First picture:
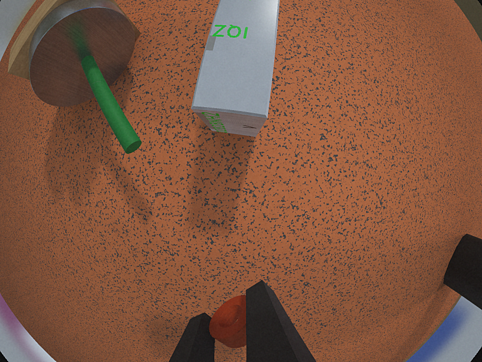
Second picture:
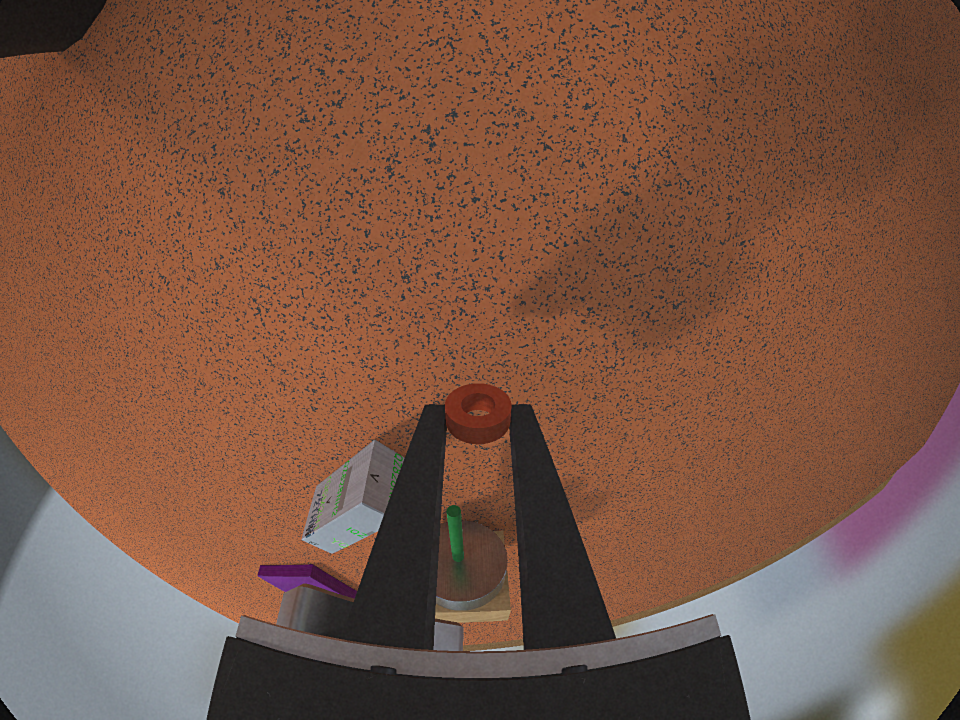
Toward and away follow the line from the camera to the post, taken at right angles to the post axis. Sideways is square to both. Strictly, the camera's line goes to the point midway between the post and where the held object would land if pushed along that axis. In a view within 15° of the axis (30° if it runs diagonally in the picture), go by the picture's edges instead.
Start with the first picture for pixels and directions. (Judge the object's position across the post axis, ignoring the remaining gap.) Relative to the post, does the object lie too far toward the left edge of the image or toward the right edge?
It lies too far toward the left edge.
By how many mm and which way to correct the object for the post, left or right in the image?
12.5 mm right
